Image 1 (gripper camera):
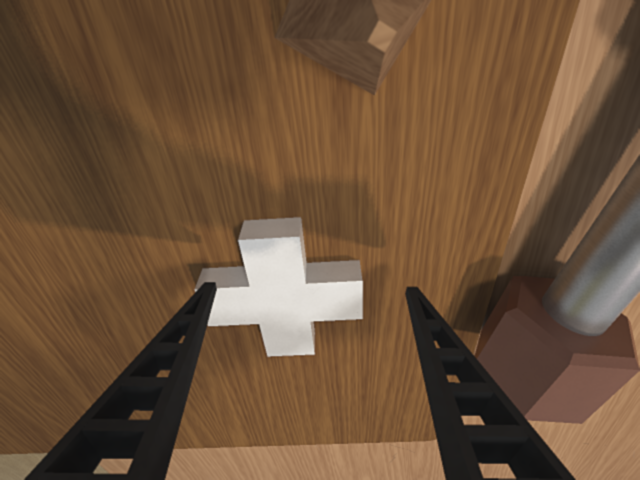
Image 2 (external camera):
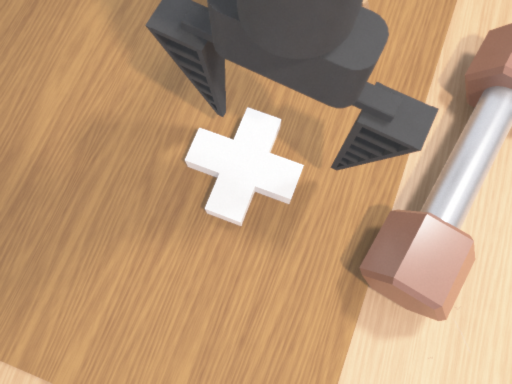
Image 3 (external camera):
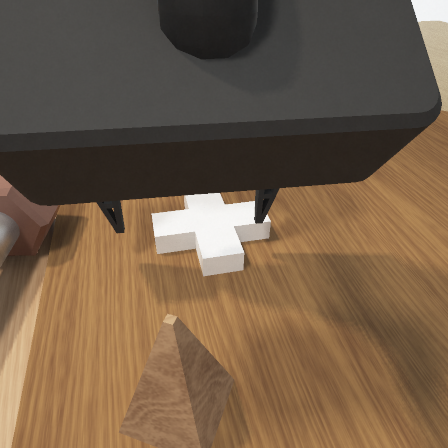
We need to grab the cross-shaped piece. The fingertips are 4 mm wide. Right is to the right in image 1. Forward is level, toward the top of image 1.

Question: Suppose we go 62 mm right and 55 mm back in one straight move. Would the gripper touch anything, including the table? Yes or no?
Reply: Yes
